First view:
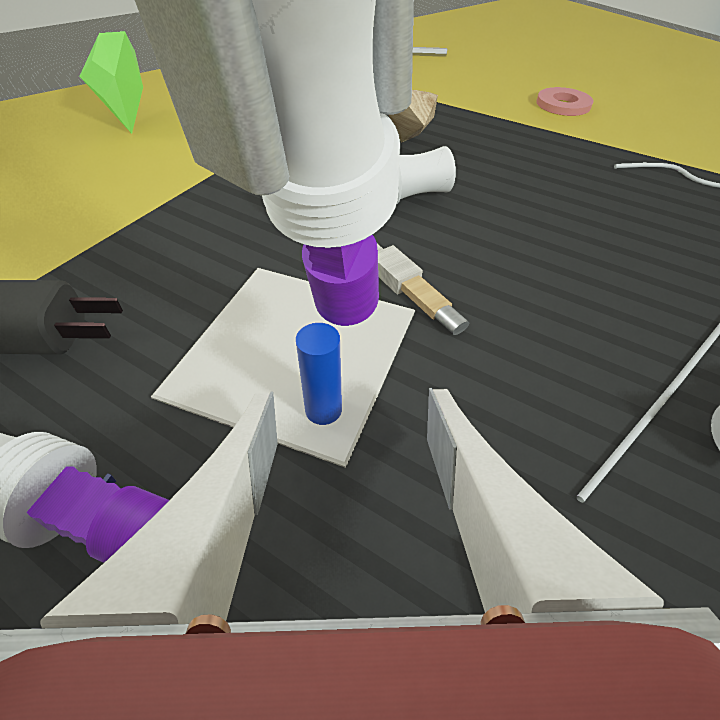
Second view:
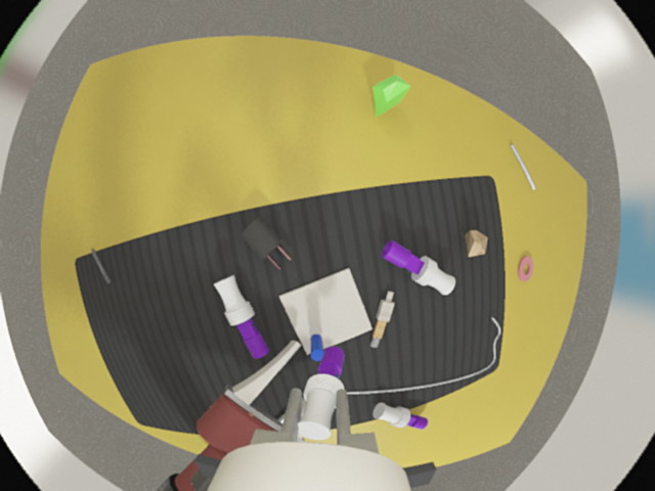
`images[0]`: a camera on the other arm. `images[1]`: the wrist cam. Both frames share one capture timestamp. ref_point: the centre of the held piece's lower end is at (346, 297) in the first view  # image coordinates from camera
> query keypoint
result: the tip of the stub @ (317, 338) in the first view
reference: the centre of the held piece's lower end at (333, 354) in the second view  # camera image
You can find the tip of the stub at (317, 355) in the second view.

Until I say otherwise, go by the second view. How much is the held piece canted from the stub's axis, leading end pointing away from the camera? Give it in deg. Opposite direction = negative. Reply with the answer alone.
-7
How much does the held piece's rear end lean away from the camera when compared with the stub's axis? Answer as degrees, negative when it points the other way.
7
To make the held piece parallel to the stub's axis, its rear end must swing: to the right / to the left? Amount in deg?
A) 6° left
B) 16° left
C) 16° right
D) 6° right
C
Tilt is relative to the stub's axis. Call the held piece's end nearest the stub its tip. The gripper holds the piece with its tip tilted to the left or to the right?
The tip is tilted to the right.
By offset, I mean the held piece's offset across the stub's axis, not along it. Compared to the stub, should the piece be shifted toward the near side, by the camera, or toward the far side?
Toward the far side, 0.7 mm.
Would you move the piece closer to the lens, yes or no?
No
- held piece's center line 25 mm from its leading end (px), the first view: (338, 241)
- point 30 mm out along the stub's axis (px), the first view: (310, 245)
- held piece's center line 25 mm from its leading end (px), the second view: (329, 373)
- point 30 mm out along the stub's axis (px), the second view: (319, 374)
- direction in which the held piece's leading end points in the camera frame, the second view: [0.18, -0.21, 0.96]
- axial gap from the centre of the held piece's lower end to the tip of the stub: 3.9 mm
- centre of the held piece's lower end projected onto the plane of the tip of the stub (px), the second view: (333, 352)
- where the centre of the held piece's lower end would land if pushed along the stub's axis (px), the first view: (346, 308)
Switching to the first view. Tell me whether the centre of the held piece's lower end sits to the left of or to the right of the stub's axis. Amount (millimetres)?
8.3 mm right
